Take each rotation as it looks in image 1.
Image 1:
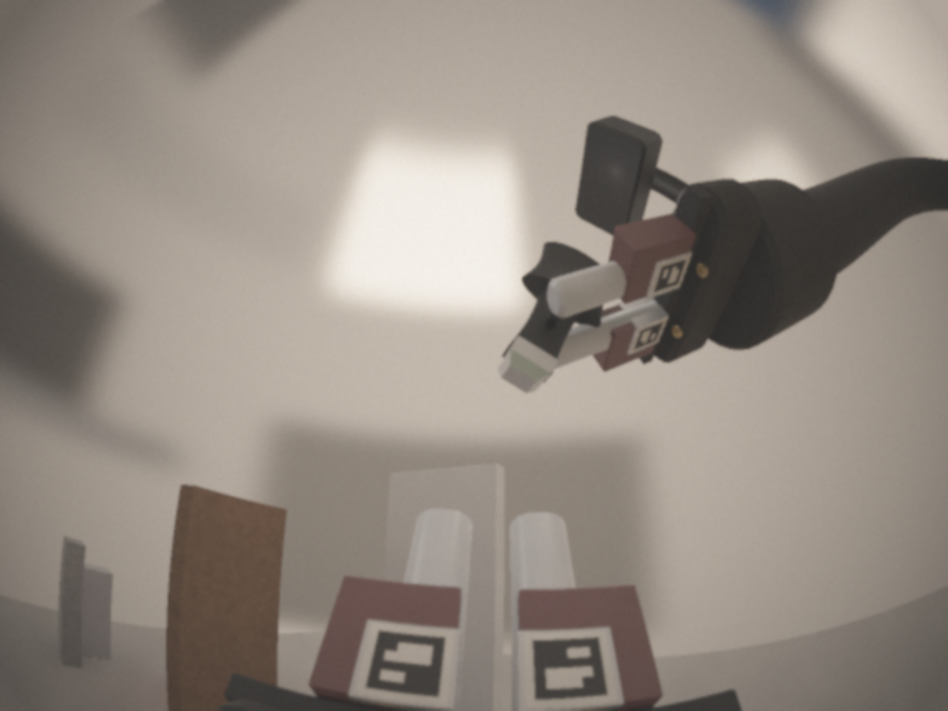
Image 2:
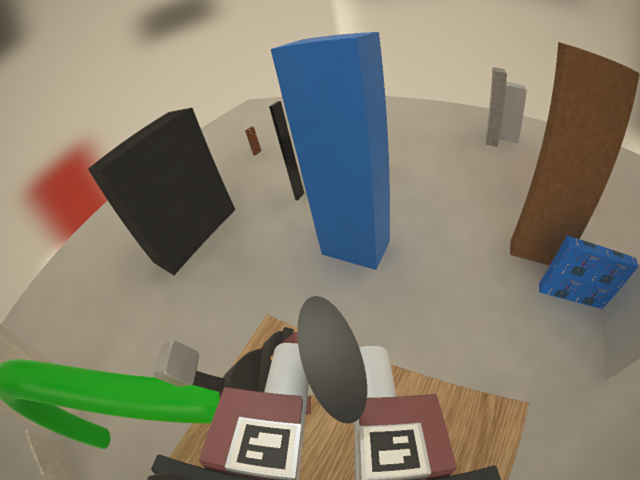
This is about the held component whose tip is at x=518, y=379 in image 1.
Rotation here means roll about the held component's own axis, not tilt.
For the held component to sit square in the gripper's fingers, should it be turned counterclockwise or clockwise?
counterclockwise
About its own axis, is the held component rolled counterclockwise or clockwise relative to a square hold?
clockwise
